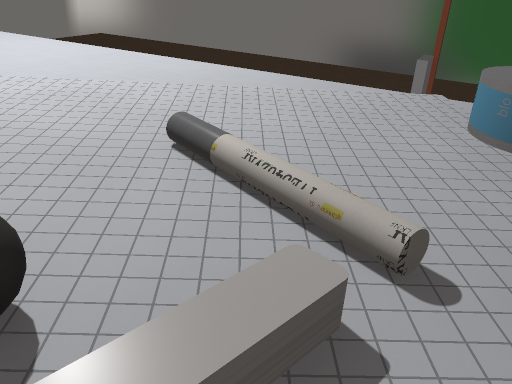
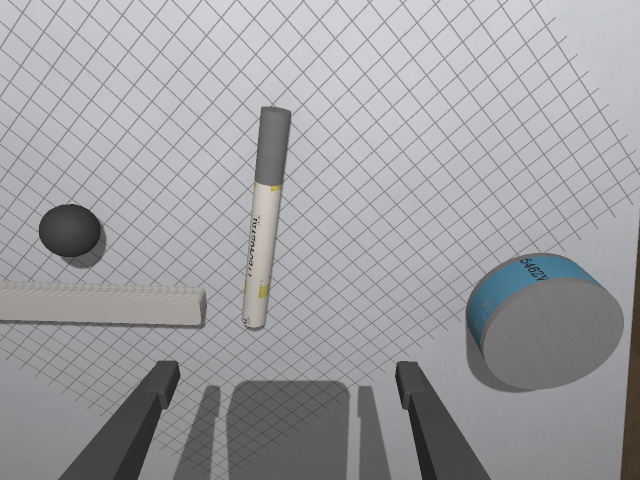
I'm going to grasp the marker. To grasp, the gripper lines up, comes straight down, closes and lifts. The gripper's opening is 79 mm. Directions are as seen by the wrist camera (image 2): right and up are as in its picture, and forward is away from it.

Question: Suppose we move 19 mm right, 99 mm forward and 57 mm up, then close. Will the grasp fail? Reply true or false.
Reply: true

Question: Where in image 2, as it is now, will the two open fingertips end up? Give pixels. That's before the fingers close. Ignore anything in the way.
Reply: [266, 223] and [397, 224]

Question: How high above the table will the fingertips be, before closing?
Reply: 7 mm
